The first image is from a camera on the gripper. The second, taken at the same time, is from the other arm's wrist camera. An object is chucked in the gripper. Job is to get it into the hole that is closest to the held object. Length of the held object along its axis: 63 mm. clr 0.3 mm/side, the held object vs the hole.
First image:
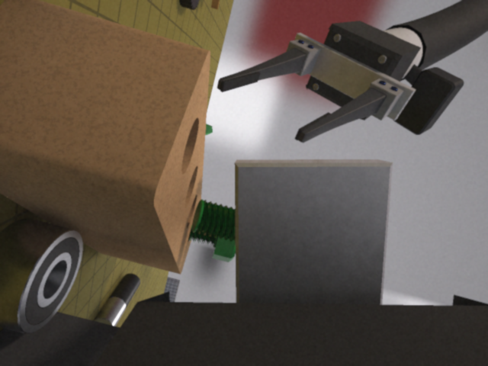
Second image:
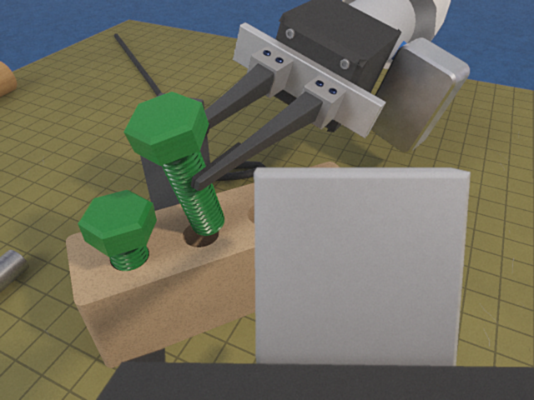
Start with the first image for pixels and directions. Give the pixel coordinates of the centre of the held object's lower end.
[196, 215]

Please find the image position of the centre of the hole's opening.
[192, 211]

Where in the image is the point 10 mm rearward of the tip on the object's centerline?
[217, 220]

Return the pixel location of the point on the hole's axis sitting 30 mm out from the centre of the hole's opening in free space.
[252, 227]

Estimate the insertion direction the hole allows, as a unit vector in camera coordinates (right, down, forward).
[-0.96, -0.27, -0.05]

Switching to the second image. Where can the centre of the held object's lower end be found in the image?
[208, 222]

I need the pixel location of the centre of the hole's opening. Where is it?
[200, 234]

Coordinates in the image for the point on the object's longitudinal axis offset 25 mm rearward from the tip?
[192, 186]

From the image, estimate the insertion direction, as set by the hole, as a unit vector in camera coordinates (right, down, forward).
[0.00, 0.76, 0.65]

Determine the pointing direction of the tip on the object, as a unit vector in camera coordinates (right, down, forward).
[0.16, 0.64, 0.75]

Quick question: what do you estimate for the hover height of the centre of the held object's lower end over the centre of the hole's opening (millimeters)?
2.9

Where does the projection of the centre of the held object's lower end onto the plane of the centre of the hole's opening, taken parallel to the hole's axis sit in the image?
[209, 227]

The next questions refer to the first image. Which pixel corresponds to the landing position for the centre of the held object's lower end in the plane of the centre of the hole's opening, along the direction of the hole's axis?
[190, 213]

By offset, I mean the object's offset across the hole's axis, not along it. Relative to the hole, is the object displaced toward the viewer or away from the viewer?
Toward the viewer

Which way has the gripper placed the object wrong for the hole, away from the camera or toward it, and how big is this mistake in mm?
Toward the camera, 5.4 mm.

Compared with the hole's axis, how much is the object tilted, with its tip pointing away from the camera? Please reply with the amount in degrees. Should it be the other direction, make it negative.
-13

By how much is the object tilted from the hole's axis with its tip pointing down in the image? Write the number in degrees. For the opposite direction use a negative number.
1

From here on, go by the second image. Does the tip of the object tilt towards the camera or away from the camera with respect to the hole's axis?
Away
